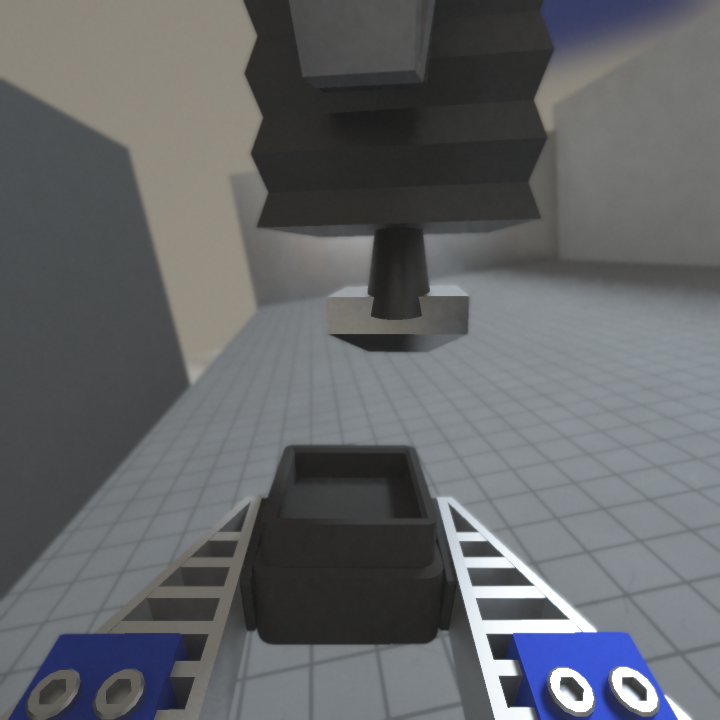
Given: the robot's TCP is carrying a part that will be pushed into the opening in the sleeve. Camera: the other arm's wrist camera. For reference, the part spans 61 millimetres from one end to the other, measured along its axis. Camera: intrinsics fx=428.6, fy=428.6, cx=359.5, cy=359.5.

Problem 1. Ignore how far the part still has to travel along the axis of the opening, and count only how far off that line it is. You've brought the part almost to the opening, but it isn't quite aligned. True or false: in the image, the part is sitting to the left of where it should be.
False
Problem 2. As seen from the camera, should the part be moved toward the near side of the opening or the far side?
near
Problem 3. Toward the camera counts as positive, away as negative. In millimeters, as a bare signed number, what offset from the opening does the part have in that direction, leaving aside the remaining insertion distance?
-1
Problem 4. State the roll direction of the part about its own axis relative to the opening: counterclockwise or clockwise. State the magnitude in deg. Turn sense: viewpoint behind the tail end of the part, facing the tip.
clockwise, 8°
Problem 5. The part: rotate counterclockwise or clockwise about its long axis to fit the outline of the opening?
counterclockwise
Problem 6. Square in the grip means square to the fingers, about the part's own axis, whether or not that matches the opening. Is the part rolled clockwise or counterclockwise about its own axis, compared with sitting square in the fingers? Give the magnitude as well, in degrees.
counterclockwise, 14°
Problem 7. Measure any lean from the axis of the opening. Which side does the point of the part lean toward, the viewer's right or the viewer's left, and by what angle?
The viewer's right, 2°
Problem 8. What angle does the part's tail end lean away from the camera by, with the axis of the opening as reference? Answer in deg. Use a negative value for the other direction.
0
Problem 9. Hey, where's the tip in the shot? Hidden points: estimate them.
[398, 346]
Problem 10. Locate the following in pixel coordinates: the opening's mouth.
[349, 477]
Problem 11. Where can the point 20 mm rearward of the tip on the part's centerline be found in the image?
[398, 232]
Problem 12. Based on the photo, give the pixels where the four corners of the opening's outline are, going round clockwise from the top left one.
[294, 449], [405, 449], [423, 515], [275, 515]
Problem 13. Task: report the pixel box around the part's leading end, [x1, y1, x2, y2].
[368, 340, 427, 352]
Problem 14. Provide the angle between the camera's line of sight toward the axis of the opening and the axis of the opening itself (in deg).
60°
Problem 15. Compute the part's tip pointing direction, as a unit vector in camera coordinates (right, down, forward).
[0.02, 0.97, 0.24]
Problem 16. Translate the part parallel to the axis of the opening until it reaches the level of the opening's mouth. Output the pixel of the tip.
[393, 477]
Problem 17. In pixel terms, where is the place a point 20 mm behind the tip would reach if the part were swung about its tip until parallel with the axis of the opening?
[403, 232]
